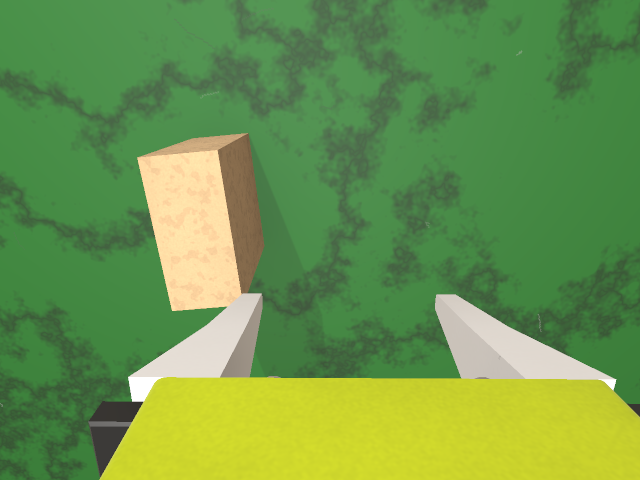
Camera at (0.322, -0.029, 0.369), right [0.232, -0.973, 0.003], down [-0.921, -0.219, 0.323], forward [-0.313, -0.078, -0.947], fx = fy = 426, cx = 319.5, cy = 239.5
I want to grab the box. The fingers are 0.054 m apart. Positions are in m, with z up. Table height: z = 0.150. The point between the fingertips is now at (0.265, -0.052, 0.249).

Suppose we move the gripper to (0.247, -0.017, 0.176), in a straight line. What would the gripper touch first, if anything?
The box

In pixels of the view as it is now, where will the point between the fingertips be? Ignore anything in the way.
(258, 248)

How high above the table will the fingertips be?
0.026 m

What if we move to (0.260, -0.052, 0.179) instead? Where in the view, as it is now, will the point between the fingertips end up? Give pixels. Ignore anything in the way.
(336, 242)

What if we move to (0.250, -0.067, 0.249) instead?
(381, 348)

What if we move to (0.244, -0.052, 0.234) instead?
(331, 331)
